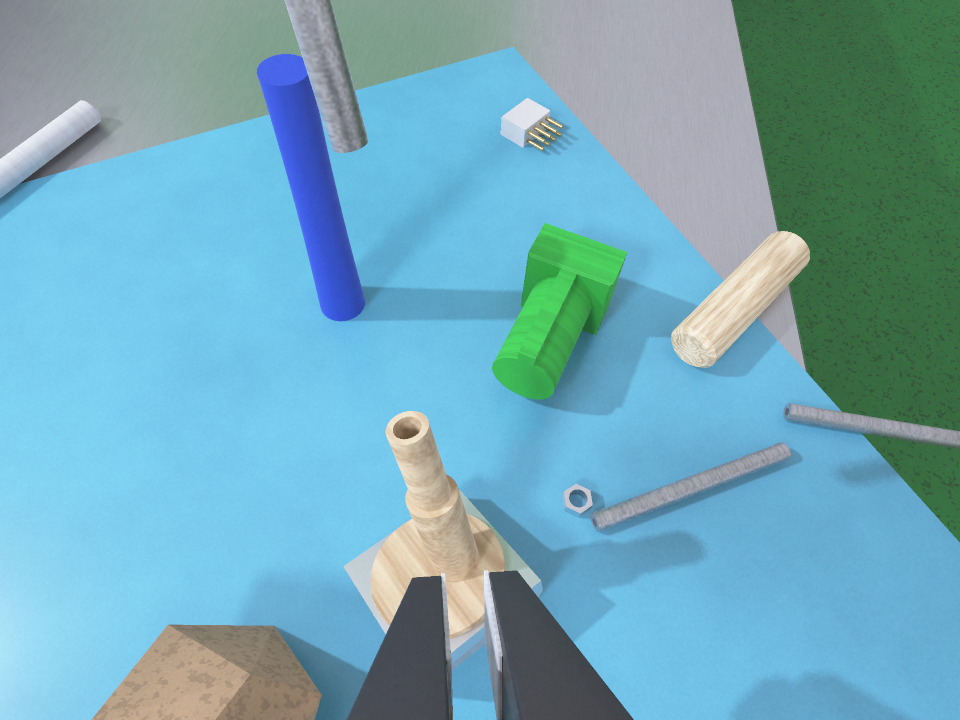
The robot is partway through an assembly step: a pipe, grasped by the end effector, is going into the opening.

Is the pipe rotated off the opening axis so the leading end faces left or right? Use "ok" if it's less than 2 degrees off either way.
ok

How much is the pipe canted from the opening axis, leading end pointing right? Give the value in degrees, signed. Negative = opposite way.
-1

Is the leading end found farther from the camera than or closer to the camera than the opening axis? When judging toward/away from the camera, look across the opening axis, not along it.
farther

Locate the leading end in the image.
(349, 143)

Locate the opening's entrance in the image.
(407, 427)

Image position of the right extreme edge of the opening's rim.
(421, 422)

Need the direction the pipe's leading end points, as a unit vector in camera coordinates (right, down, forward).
[0.13, 0.71, 0.69]

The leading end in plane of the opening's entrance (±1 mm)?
no

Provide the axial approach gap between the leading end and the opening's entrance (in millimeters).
66.3

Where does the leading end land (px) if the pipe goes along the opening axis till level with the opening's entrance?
(427, 390)
